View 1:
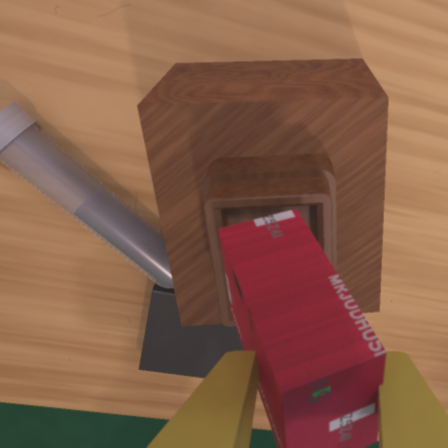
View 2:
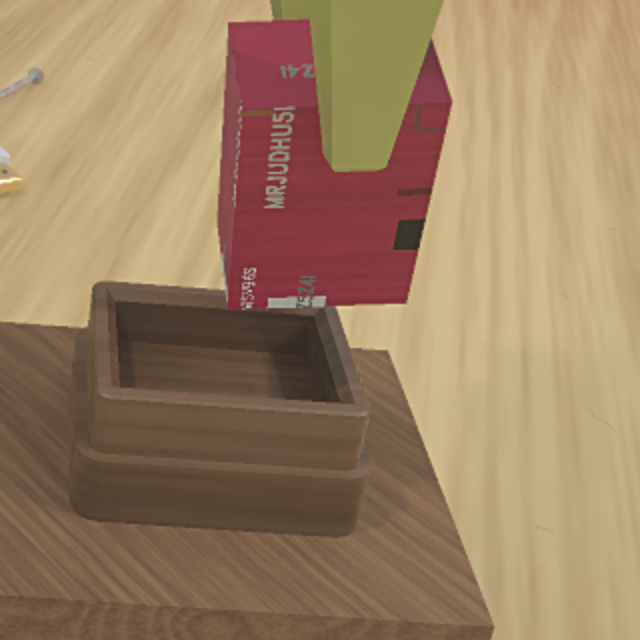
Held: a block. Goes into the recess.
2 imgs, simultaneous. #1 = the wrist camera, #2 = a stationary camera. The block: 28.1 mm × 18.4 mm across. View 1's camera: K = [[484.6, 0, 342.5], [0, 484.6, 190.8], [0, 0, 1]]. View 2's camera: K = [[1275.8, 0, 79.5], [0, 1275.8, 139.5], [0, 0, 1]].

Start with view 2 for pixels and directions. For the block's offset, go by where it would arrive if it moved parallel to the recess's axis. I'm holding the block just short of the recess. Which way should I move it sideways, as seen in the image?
Left.
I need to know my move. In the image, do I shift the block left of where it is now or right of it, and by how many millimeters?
Left of it, 11 mm
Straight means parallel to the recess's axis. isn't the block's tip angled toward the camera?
no
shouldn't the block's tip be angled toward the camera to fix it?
yes
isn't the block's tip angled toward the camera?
no
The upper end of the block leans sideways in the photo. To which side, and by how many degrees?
Left, 2.8°
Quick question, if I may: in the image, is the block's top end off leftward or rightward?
It is off 2.8° leftward.
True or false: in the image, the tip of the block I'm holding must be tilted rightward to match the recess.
False
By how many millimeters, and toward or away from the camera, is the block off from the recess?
4 mm away from the camera.
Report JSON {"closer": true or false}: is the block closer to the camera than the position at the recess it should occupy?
{"closer": false}
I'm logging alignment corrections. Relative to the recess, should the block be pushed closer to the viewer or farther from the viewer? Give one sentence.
It should be pushed closer to the viewer.
